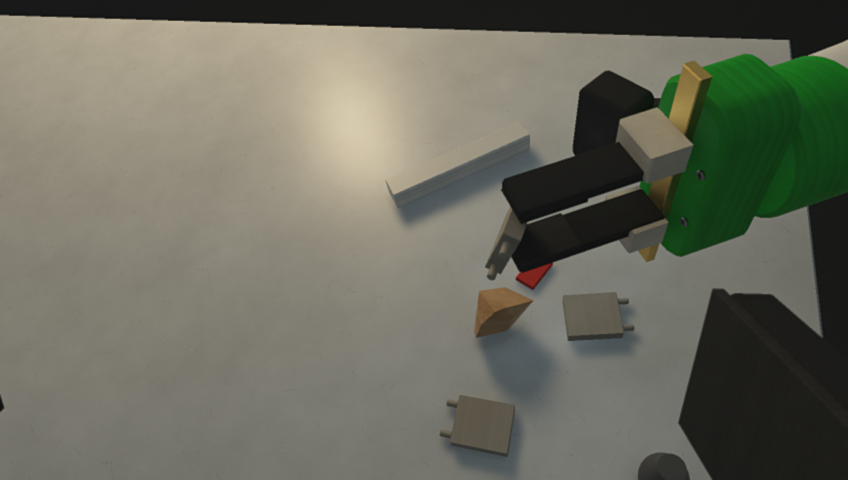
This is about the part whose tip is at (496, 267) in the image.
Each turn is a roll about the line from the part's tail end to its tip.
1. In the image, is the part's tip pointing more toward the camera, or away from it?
toward
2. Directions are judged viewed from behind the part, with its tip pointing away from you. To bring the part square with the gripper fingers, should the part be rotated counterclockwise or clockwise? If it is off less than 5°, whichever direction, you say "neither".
clockwise
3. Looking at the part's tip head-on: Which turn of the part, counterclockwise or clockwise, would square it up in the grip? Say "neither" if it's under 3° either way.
counterclockwise
